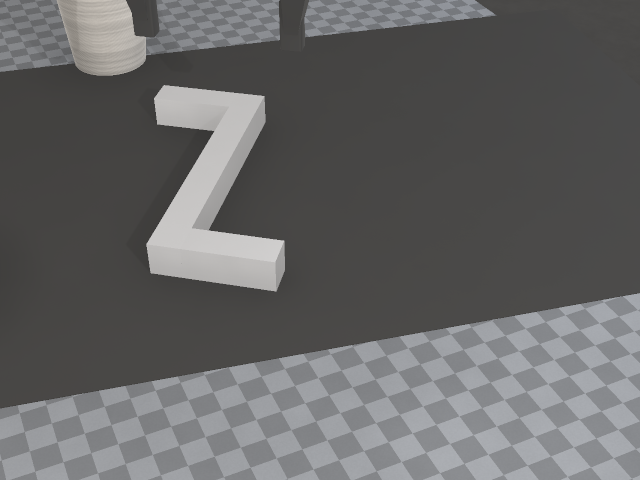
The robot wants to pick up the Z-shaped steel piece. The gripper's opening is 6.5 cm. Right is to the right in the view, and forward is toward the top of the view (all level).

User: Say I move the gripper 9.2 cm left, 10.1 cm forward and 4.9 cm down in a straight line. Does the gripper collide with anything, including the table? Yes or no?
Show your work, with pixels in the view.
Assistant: Path of the gripper's tip: (218, 40) to (88, 42)
Height above the table: 9.2 cm to 4.3 cm
Nothing is in the way.
Answer: No
